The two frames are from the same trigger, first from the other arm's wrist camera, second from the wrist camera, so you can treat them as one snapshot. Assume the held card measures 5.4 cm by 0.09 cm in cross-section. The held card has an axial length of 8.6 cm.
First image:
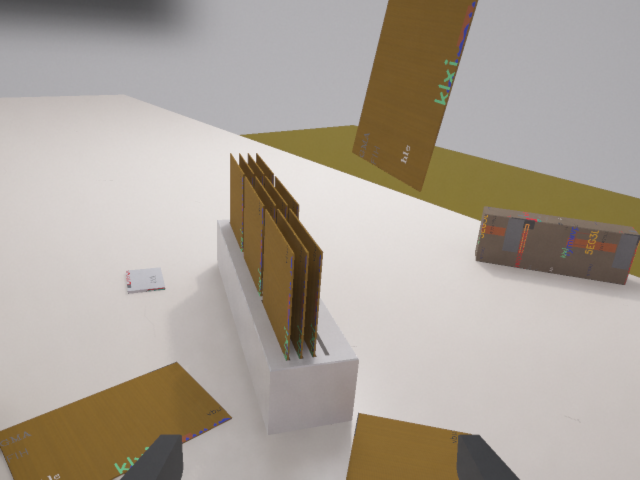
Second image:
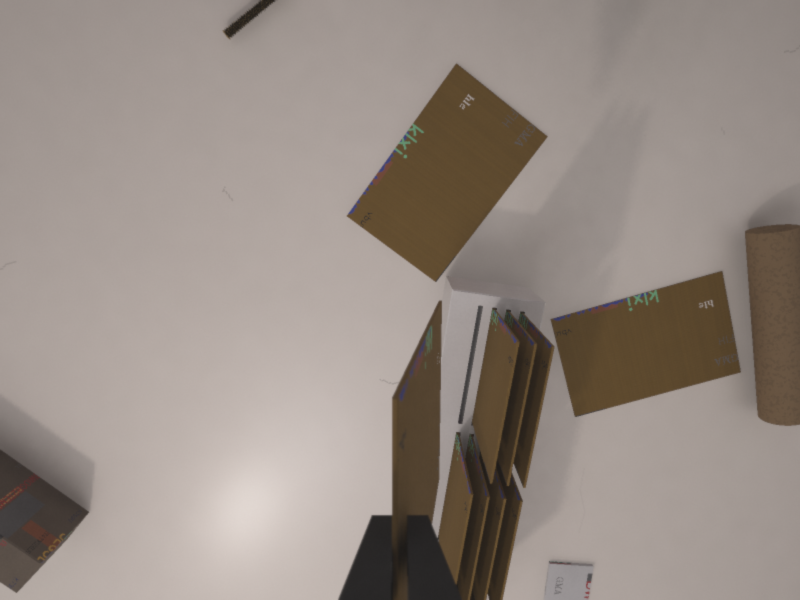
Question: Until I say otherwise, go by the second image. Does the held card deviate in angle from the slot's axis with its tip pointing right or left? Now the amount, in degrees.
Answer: Right, 7°
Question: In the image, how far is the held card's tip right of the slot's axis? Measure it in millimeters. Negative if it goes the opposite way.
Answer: -13
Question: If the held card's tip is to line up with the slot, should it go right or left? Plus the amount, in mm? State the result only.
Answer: Right, 13 mm
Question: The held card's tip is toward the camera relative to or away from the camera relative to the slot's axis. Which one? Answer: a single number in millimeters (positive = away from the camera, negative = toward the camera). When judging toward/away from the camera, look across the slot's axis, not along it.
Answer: -24
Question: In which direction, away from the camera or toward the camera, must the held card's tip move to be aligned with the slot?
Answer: Away
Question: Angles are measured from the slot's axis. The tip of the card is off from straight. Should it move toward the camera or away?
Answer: toward
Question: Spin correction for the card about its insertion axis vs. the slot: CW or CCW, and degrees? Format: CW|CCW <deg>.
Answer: CW 8
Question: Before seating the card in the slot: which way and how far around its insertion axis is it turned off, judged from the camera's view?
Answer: counterclockwise 8°
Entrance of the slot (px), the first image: (310, 323)
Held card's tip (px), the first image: (382, 170)
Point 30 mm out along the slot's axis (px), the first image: (314, 269)
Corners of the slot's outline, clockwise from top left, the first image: (294, 297), (298, 296), (329, 354), (325, 355)
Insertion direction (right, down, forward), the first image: [-0.07, 0.92, 0.38]
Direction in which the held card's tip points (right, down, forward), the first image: [-0.21, 0.91, 0.36]
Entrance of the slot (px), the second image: (470, 366)
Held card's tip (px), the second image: (439, 391)
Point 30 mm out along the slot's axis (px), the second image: (479, 390)
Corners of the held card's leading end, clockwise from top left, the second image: (438, 305), (442, 305), (439, 474), (436, 474)
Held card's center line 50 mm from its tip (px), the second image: (421, 467)
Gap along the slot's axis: 83 mm
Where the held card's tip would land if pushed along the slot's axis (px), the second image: (426, 323)
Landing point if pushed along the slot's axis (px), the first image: (363, 336)
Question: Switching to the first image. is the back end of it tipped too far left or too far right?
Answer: right
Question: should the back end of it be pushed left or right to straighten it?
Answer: left
